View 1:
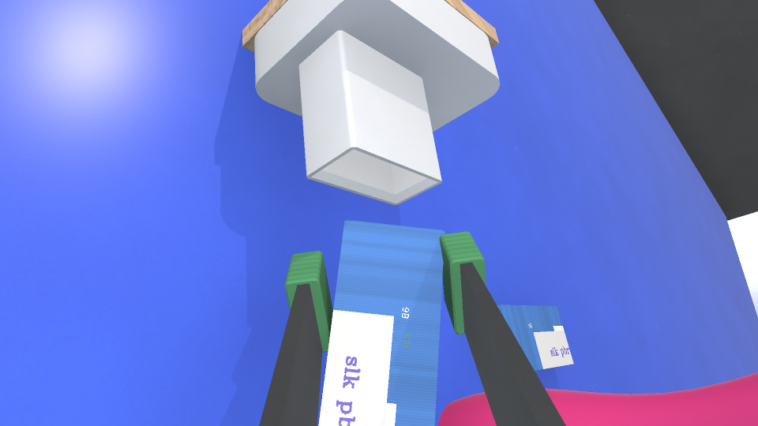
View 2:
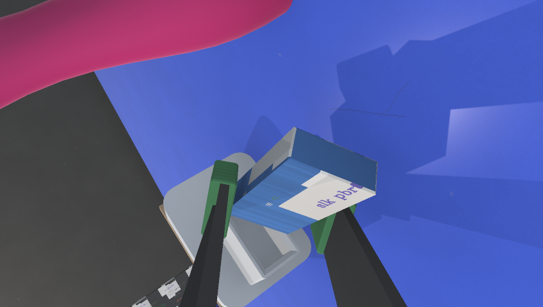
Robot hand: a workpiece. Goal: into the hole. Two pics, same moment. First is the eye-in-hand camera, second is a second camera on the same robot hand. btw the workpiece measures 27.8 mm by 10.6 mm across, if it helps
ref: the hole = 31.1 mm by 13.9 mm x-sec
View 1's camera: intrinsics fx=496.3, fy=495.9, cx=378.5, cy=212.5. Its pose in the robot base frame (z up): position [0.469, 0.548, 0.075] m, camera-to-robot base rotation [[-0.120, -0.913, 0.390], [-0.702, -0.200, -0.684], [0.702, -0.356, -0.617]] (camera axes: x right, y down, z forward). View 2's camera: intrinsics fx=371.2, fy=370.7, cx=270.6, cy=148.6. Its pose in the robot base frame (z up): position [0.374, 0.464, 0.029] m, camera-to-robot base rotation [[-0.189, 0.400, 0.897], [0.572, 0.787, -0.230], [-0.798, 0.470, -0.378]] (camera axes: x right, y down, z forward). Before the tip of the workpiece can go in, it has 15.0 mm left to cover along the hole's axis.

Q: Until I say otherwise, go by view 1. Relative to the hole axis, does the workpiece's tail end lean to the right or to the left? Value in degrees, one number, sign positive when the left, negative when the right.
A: +13
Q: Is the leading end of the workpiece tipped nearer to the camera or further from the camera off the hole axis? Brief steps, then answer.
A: If it were straight, the workpiece would be seen about 69° from end-on
It's seen about 72° from end-on
Its tail end leans 72 - 69 = 3° further from the camera, so its leading end points nearer to the camera
Final answer: Nearer
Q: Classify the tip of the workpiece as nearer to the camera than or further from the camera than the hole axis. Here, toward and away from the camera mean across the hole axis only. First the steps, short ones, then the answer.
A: View 1: leading end at (393, 230), hole at (377, 179)
View 2: leading end at (258, 211), hole at (258, 228)
Let g be the gap along the axis, d the offset away from view 1's camera, and s the offset to the right in view 1
s ≈ 2.6 mm
In view 1 it looks 14.9 mm out along the axis: 0.89 g + 0.45 d = 14.9
In view 2 it looks 5.3 mm out along the axis: 0.26 g + 0.83 d - 0.5 s = 5.3
Solving: g = 15.1 mm, d = 3.2 mm
Final answer: Further
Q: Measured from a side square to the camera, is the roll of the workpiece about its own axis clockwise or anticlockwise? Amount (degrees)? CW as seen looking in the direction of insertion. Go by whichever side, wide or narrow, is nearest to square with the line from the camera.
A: 3° clockwise
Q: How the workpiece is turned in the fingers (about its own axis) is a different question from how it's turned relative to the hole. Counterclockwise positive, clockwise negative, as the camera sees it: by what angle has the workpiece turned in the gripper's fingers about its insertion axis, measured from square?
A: -5°
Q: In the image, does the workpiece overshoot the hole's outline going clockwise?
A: No.
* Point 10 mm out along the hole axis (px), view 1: (381, 211)
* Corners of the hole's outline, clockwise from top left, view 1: (320, 175), (354, 154), (429, 183), (396, 200)
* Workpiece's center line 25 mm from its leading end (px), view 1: (385, 318)
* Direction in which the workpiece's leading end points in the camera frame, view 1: [0.10, -0.93, 0.34]
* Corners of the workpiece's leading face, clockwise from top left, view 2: (230, 190), (289, 211), (286, 232), (224, 212)
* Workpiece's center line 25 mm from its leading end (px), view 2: (285, 193)
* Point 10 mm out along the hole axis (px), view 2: (262, 223)
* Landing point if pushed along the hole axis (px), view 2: (253, 220)
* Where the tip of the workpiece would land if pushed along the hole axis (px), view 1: (386, 183)
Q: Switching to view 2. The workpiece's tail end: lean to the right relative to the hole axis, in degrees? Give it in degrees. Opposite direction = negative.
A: +13
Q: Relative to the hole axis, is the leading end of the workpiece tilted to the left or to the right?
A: Left
